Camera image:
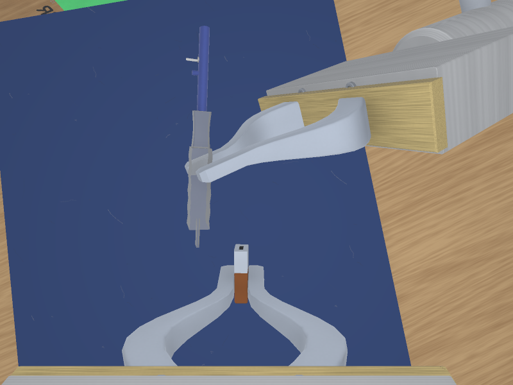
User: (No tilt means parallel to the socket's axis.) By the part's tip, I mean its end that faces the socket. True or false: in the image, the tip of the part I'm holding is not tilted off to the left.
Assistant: False
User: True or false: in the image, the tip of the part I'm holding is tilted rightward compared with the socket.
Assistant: False
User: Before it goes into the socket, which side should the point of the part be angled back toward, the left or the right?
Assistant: It should be angled back toward the right.
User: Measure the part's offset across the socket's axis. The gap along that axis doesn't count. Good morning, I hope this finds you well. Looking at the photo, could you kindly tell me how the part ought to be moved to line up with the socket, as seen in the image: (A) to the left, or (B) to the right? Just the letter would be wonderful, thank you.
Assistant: B
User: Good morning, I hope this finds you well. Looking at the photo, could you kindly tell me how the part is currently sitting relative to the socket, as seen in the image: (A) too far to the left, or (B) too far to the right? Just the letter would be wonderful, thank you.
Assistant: A
